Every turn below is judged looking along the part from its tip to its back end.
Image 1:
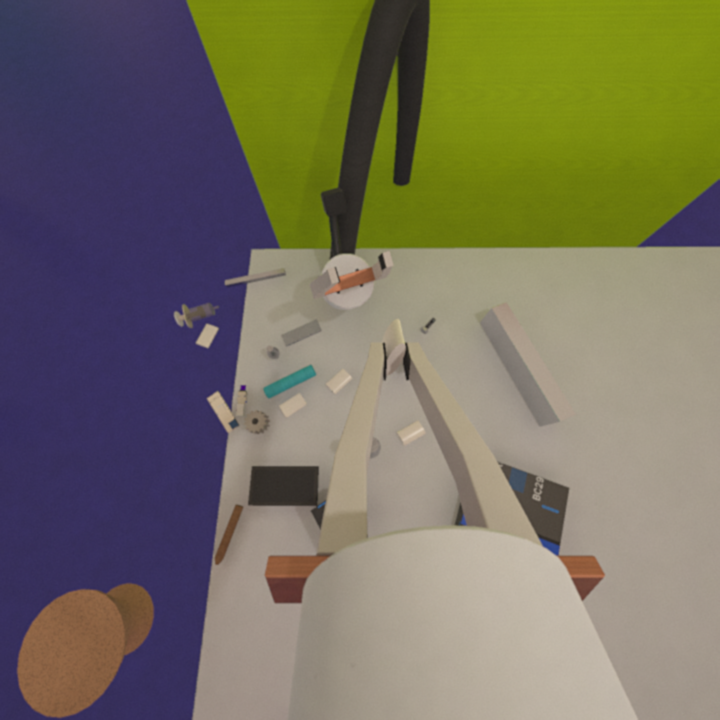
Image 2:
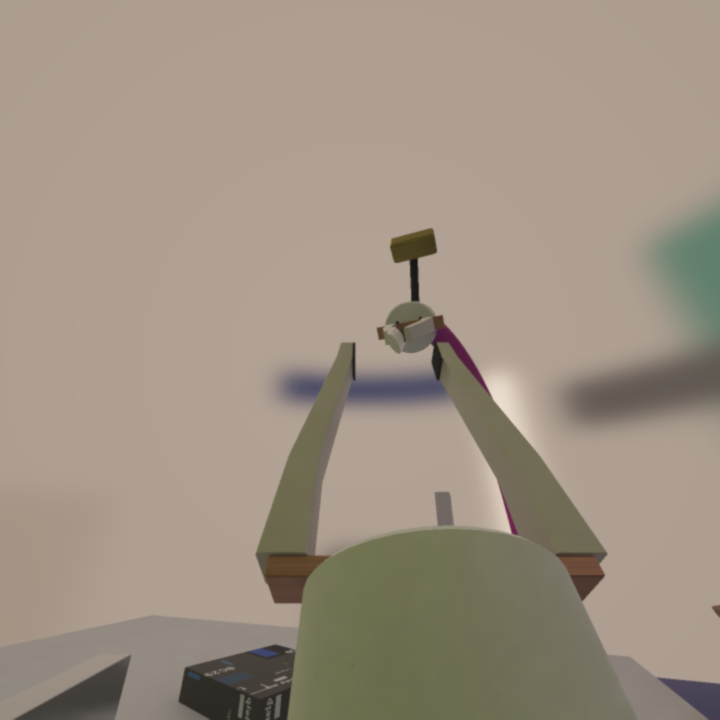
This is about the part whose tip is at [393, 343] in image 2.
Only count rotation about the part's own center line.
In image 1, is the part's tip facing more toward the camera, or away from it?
Away
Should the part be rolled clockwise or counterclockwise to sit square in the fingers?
Clockwise
